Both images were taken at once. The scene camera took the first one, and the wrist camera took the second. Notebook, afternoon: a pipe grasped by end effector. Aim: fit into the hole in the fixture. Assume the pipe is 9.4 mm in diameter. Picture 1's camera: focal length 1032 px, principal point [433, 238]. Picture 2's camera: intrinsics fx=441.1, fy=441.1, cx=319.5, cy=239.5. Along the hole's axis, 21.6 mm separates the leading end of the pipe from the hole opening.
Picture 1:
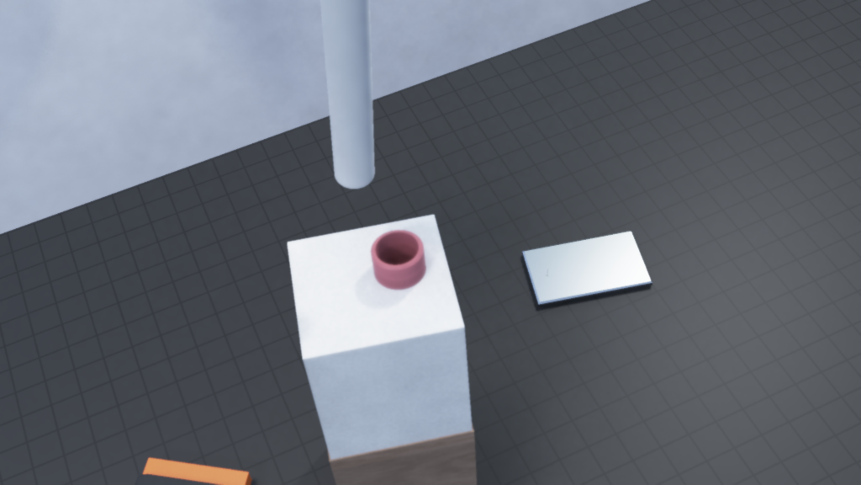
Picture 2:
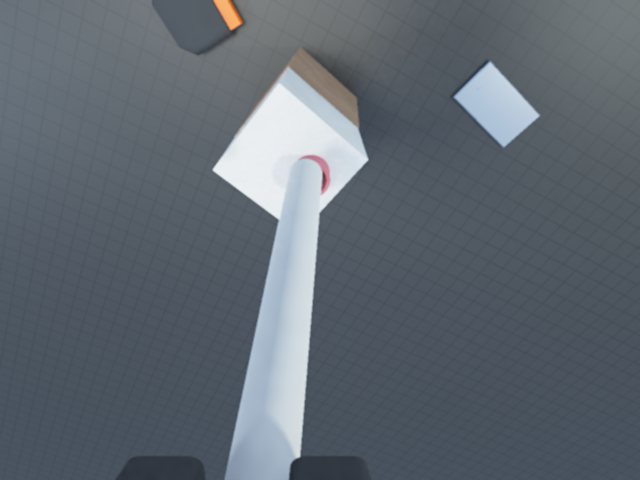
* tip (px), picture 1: [354, 172]
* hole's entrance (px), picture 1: [396, 248]
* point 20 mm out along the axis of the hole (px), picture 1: [388, 191]
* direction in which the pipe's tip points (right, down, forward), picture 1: [-0.03, 0.56, 0.83]
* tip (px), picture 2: [305, 174]
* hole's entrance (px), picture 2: [310, 180]
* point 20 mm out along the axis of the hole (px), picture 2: [309, 203]
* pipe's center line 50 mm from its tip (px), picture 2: [288, 295]
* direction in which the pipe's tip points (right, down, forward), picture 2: [0.04, -0.59, 0.81]
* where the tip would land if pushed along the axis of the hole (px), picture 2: [307, 152]
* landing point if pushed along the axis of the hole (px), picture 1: [365, 233]

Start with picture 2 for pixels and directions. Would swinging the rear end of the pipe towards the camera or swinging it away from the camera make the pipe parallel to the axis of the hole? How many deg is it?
towards, 9°

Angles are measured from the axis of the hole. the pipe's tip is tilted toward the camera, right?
yes

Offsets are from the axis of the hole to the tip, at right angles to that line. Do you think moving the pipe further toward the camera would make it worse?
Yes

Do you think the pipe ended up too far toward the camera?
Yes

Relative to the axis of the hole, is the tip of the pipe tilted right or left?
right

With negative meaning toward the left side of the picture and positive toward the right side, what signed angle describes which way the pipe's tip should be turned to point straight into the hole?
-2°

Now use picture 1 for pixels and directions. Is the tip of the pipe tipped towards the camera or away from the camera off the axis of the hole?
away

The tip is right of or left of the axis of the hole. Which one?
left

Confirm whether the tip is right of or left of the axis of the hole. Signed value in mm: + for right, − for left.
-7
